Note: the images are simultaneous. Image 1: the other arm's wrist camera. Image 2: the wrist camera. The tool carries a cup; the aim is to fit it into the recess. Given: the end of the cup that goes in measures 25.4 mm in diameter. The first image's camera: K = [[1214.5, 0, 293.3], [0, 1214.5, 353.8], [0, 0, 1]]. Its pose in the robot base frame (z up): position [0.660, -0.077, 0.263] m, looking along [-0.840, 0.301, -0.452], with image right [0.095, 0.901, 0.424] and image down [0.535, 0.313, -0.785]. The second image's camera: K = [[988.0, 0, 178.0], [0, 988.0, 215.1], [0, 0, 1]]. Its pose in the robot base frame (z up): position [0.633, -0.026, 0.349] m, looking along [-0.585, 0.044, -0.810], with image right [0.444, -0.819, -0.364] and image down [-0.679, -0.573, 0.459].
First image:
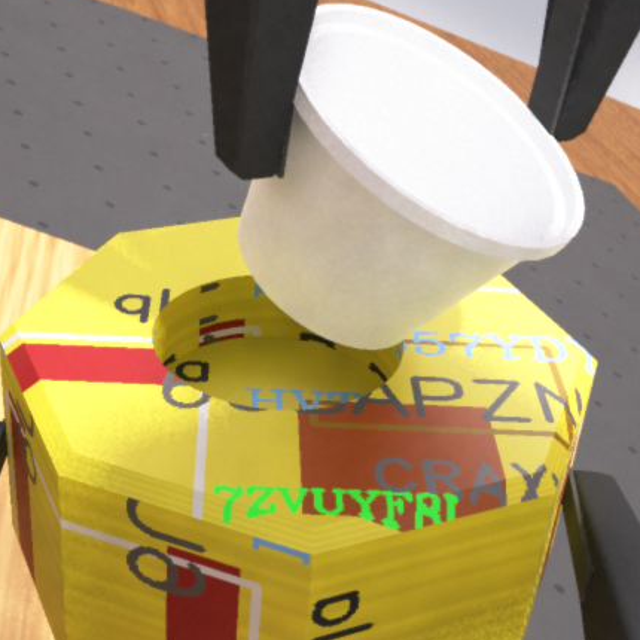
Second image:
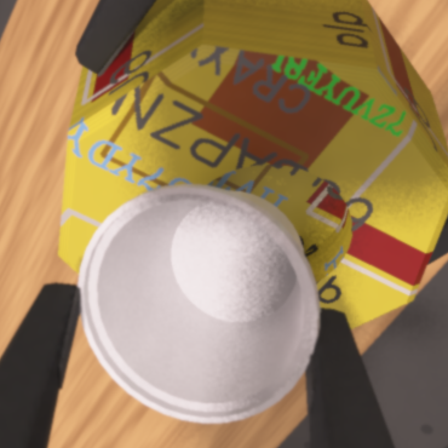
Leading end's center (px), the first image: (328, 270)
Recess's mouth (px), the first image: (278, 336)
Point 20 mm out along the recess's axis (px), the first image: (288, 192)
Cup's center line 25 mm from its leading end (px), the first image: (441, 120)
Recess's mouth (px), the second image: (266, 233)
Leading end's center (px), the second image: (234, 259)
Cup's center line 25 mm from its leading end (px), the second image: (193, 308)
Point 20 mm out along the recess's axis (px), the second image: (270, 308)
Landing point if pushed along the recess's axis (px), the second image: (234, 228)
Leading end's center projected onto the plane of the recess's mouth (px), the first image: (322, 329)
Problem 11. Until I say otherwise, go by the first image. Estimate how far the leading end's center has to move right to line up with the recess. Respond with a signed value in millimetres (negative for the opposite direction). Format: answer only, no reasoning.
-5.5
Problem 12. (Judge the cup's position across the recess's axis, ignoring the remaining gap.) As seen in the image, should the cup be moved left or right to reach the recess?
Left
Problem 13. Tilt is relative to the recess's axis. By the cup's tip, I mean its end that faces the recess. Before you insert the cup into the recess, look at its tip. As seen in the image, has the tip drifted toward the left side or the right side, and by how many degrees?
The left side, 26 degrees
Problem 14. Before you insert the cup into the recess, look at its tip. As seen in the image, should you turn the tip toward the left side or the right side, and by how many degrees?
The right side, 26 degrees
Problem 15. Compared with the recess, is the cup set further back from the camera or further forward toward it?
Further back
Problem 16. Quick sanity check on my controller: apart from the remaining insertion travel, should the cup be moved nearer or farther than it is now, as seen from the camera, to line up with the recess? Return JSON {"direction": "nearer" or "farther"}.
{"direction": "nearer"}
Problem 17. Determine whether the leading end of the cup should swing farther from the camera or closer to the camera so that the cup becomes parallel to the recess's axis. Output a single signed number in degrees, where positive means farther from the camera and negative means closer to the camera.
-9
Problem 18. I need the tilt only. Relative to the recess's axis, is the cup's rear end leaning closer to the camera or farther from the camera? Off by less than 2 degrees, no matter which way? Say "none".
Closer
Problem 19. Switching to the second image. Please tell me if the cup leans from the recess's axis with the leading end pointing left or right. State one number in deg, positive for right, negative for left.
15
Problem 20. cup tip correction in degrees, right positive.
-15
